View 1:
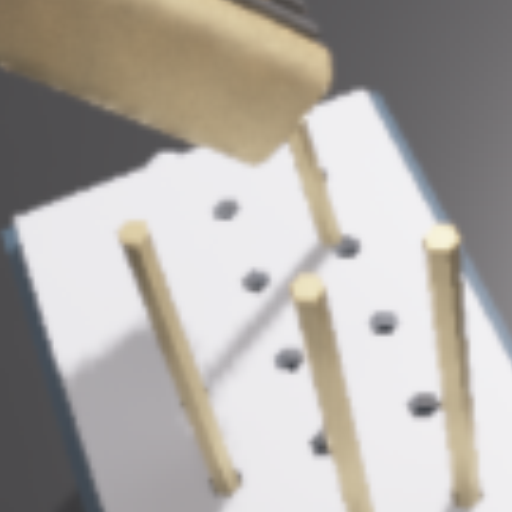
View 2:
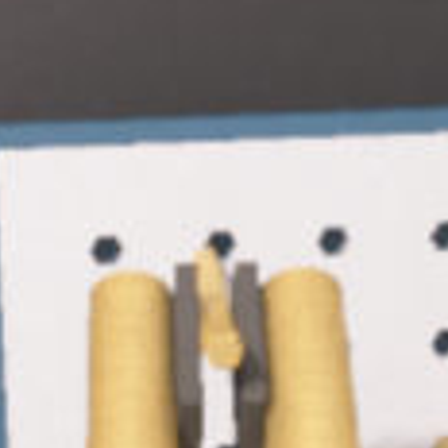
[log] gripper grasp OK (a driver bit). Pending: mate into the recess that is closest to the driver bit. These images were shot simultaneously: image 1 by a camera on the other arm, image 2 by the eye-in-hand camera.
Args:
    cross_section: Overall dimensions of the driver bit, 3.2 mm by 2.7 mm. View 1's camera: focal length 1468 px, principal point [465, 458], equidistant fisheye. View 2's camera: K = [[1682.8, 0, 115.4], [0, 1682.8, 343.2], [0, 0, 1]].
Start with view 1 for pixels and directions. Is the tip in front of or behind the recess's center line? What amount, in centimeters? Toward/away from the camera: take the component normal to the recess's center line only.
0.15 cm behind

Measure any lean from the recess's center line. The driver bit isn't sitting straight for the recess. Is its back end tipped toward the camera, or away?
Away

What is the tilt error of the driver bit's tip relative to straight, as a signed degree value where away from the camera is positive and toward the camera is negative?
-3°

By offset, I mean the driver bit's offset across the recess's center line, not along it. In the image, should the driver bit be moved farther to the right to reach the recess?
Yes

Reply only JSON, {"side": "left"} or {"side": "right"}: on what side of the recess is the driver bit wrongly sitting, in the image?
{"side": "left"}

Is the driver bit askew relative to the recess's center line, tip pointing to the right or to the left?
Right

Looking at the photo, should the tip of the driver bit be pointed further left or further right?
It should be pointed further left.

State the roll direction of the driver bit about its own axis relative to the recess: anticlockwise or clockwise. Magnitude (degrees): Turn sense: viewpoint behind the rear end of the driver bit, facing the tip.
Unclear from this view: somewhere between 24° clockwise and 7° anticlockwise. I'd look again from closer, or from another side.
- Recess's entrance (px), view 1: [347, 247]
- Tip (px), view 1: [330, 238]
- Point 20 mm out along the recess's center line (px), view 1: [326, 132]
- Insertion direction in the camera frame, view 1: [0.05, 0.50, 0.86]
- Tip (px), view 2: [204, 260]
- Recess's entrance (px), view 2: [221, 246]
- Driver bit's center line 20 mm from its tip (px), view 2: [211, 293]
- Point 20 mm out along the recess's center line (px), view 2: [245, 263]
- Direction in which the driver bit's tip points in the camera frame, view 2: [0.02, -0.20, 0.98]
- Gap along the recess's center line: 0.03 cm
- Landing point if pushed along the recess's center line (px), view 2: [204, 260]
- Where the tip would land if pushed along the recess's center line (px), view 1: [330, 240]
